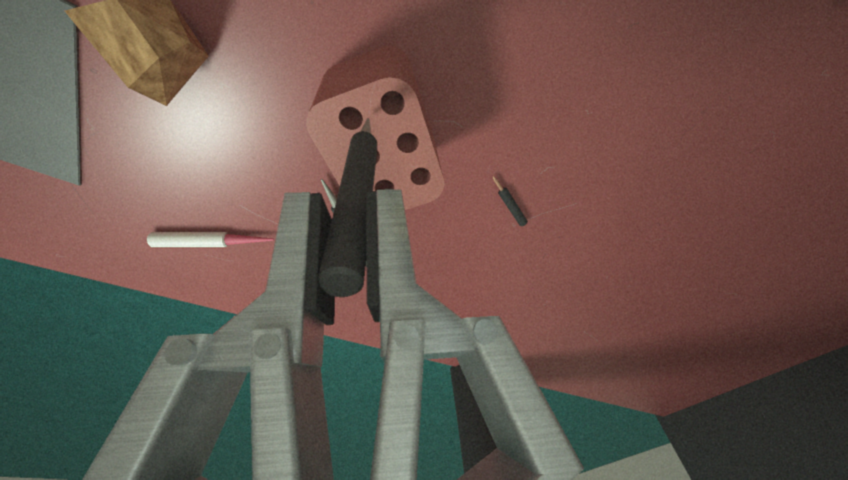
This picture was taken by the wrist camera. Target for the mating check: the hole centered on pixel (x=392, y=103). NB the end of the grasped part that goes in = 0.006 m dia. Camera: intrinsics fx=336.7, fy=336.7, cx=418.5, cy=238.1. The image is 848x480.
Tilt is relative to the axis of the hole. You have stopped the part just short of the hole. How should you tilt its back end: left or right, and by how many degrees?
Right, 2°

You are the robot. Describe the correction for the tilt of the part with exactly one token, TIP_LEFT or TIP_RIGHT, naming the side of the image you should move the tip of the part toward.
TIP_LEFT

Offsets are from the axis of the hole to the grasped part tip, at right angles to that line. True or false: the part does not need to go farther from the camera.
True

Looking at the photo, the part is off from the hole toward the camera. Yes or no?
No

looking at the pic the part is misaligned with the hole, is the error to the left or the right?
to the left
